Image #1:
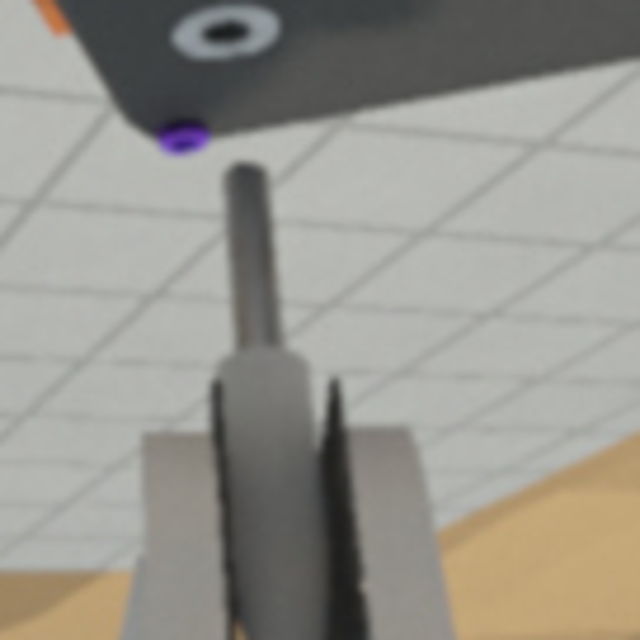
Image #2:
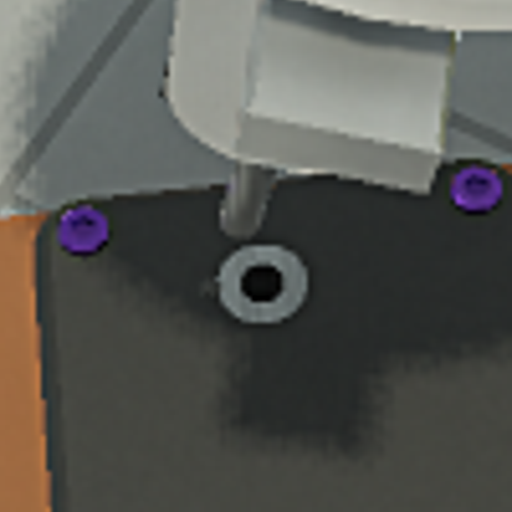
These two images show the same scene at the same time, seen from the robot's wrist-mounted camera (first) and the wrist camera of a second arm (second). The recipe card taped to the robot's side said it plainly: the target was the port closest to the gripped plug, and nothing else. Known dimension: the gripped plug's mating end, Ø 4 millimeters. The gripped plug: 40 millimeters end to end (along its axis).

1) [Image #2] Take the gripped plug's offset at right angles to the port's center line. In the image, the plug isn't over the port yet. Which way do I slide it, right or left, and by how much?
Right, 2 mm

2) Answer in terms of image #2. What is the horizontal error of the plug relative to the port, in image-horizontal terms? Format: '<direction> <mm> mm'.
left 2 mm

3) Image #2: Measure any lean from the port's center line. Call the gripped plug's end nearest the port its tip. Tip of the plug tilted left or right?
Left

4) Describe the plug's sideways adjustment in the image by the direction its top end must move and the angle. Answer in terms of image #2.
Left, 11°

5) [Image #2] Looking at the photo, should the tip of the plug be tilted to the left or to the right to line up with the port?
To the right.
